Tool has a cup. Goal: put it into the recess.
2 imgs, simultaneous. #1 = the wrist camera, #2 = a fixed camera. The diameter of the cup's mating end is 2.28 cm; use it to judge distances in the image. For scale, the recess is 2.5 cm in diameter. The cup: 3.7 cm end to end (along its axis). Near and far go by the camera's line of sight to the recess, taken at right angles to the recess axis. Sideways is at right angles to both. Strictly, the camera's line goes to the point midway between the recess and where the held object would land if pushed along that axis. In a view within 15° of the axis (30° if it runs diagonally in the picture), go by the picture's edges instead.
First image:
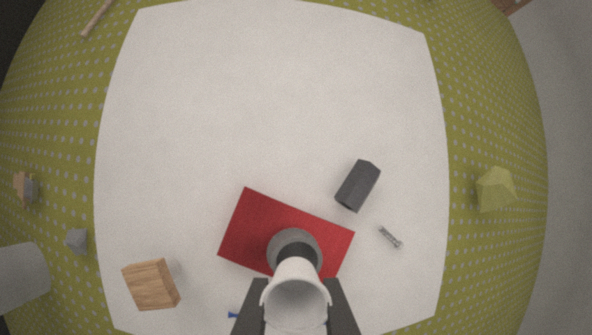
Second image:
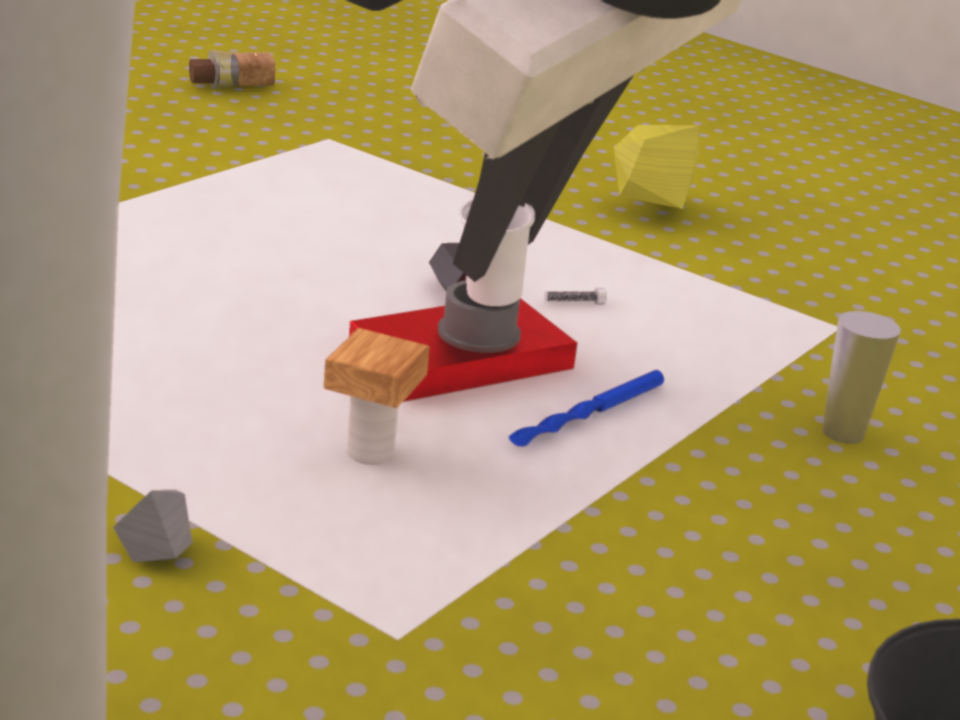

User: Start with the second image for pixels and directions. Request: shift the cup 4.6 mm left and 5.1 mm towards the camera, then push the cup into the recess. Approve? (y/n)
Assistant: No. That move goes the wrong way. Swing the cup's back end 4 deg right and 8 deg away from the camera, pivoting on its tip. Shift the cup 4.6 mm left and 5.1 mm away from the camera. Then guide it straight in.
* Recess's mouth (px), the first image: (297,261)
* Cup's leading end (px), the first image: (295,275)
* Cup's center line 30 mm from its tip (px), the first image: (295,300)
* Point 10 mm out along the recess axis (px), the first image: (300,267)
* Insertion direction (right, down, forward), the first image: [-0.16, 0.08, 0.98]
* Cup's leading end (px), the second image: (495,291)
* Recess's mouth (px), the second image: (483,295)
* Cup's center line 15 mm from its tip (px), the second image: (495,259)
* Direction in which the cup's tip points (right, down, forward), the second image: [-0.02, 0.82, 0.57]
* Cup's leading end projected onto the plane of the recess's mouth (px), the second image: (493,301)
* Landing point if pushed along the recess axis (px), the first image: (294,272)
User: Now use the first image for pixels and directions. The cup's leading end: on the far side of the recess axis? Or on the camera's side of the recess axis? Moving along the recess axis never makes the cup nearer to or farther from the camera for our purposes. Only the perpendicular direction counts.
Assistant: Far side
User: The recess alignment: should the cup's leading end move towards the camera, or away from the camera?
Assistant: Towards
